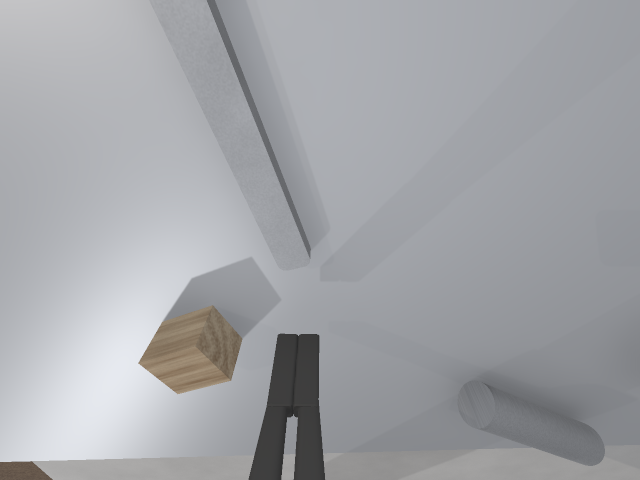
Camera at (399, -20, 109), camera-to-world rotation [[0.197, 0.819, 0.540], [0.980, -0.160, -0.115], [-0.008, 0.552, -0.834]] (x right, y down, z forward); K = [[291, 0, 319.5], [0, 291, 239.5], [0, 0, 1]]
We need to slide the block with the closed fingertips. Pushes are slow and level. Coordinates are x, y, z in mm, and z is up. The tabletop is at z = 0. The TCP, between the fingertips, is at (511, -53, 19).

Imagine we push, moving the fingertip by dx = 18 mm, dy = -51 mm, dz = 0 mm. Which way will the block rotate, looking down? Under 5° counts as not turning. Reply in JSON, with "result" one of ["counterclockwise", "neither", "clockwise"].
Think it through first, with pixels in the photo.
The push goes from (298, 339) to (213, 373).
In the photo, it goes mostly left.
The center of mass is at (195, 349). Projected to the push's height, it's at (190, 361).
The push's line passes below the center of mass.
Pushing left, below the center of mass, turns it clockwise.
Answer: {"result": "clockwise"}

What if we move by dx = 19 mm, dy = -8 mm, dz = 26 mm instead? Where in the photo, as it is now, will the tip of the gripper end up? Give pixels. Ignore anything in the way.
(286, 419)

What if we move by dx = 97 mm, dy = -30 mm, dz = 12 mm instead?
(287, 458)

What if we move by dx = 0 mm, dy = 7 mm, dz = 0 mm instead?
(313, 338)
